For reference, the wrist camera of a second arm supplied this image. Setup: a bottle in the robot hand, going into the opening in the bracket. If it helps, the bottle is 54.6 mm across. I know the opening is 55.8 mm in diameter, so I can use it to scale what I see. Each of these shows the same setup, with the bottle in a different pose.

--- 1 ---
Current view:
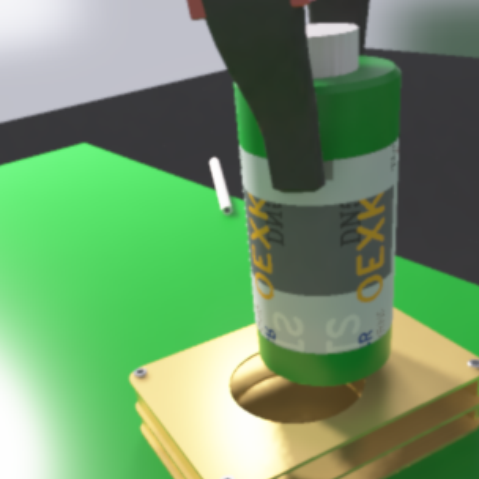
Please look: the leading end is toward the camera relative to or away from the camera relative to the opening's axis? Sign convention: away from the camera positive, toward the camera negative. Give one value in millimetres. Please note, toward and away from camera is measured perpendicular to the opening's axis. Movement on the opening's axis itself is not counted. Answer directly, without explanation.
+9.6

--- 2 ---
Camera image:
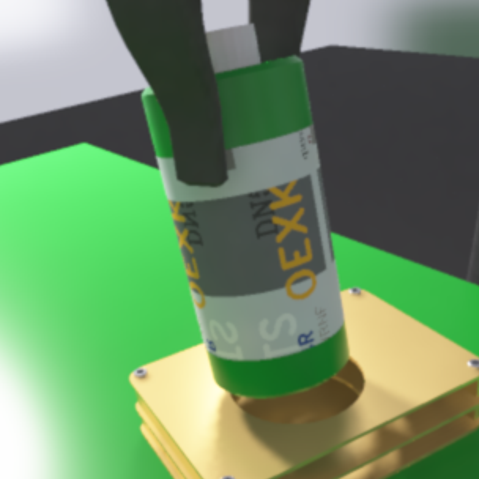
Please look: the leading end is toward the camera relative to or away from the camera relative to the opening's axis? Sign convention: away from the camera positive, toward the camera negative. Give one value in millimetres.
-5.6
